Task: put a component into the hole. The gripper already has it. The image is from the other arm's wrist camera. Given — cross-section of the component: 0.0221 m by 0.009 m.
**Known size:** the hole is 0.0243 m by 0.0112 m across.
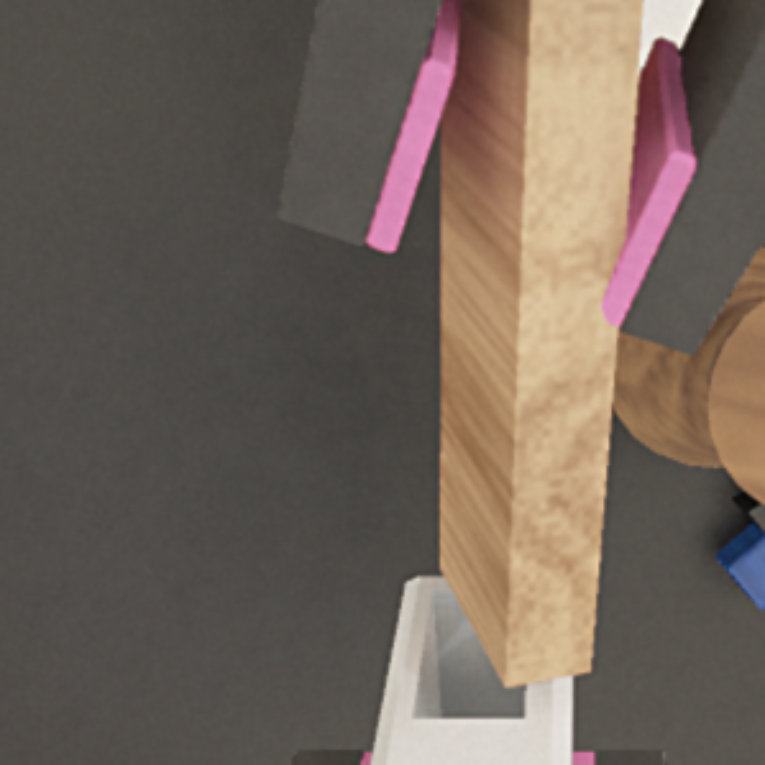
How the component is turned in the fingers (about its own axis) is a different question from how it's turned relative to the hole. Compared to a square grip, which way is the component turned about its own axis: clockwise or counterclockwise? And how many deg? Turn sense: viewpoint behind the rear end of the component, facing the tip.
Counterclockwise, 17°
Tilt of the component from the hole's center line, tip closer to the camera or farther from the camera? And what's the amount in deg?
Farther, 2°
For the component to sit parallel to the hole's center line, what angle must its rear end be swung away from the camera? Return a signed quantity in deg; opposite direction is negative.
2
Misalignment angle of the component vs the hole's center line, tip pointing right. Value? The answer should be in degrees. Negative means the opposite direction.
-3
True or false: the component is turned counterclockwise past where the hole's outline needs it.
True
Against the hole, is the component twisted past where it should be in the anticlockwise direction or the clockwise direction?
anticlockwise
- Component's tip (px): (511, 623)
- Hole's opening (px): (475, 649)
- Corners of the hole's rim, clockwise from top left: (432, 589), (531, 588), (525, 719), (411, 719)
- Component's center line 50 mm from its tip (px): (530, 141)
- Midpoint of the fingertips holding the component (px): (498, 221)
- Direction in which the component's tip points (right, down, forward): [-0.06, 0.82, 0.56]
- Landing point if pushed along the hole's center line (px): (512, 645)
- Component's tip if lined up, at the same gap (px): (474, 627)
